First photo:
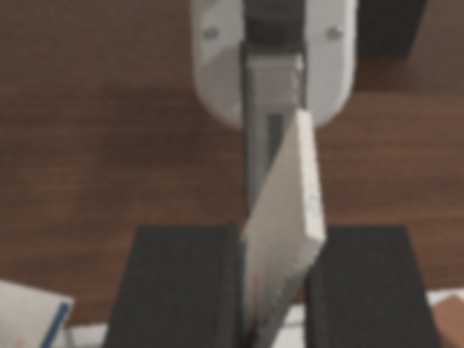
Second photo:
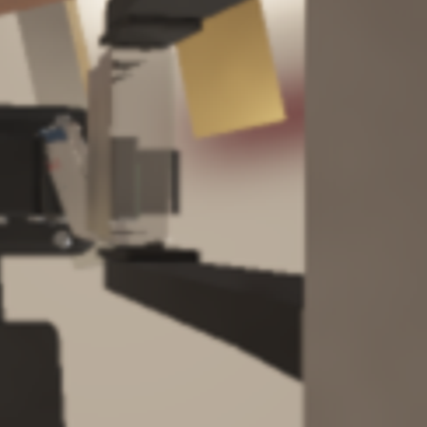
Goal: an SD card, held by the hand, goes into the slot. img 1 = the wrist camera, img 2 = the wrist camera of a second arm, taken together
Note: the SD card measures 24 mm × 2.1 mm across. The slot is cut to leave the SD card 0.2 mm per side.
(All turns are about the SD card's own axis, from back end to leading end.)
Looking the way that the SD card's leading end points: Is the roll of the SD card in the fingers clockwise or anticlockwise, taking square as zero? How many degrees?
20.9 deg clockwise
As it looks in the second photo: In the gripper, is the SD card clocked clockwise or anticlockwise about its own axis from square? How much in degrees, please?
20.9 deg anticlockwise
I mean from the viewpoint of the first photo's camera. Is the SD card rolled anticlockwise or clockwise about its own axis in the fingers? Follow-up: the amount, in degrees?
20.9 deg clockwise
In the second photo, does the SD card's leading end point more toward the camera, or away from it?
Toward
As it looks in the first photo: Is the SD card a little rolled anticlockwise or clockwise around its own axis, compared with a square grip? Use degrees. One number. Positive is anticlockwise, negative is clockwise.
-20.9
